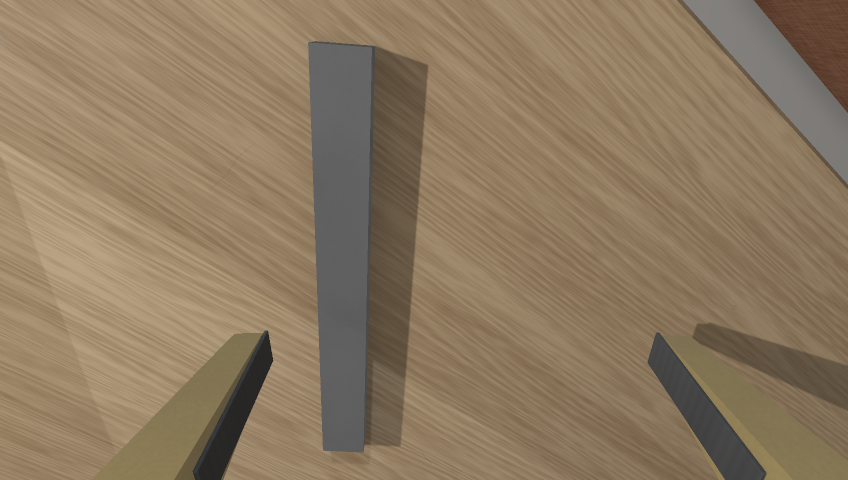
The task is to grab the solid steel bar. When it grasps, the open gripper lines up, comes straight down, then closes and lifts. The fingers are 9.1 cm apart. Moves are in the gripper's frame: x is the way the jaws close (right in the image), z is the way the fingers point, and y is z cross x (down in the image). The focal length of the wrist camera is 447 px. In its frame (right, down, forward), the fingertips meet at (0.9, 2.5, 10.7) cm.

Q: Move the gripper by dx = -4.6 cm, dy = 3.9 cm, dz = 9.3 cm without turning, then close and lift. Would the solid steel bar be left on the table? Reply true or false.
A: false

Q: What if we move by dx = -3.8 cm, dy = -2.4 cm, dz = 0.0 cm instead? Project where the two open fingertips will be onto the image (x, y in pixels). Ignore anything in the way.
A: (77, 253) and (502, 256)

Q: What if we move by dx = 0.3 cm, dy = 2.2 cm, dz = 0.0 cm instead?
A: (295, 411) and (644, 413)

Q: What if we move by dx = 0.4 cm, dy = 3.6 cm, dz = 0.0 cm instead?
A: (303, 451) and (634, 452)

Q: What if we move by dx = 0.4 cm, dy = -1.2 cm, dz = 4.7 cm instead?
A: (321, 219) and (603, 221)

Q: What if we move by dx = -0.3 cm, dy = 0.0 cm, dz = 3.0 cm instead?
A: (289, 280) and (594, 282)

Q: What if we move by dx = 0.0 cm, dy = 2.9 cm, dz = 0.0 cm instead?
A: (286, 432) and (626, 433)
